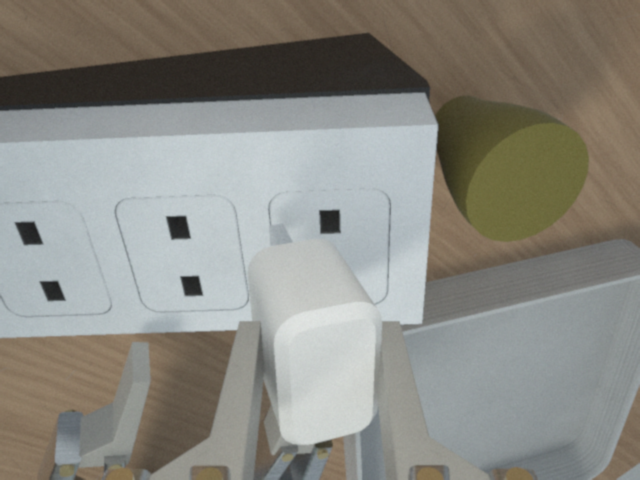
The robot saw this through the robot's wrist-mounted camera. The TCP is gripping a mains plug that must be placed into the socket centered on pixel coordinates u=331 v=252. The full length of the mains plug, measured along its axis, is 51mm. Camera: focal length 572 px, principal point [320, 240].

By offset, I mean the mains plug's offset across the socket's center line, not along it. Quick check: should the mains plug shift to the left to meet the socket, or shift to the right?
It should shift to the right.
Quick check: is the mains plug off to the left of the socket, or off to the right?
It's off to the left.
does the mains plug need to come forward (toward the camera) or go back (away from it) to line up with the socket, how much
forward, 1.6 mm
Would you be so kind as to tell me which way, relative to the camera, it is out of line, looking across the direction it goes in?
Away from the camera
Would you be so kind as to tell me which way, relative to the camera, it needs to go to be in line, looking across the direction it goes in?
Toward the camera
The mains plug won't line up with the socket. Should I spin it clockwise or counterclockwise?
Spin it 3° counterclockwise.
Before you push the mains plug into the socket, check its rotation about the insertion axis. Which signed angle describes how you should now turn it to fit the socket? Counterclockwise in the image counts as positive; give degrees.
+3°
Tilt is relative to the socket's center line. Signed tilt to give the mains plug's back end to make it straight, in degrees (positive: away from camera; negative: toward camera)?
+7°
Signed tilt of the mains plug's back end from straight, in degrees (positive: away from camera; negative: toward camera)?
-7°
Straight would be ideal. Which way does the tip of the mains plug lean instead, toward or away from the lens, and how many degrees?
Away from the lens, 7°
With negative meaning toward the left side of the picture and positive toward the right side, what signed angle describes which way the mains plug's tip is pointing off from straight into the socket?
-17°
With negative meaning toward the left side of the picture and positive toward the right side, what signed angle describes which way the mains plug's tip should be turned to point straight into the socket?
+17°
